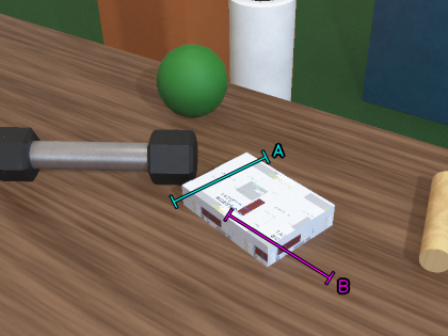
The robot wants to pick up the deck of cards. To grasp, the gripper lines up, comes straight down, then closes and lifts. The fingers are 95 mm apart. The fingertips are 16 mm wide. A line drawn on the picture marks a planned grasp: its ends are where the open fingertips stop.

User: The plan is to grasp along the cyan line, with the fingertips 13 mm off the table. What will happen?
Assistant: It's held firmly, and lifts cleanly.
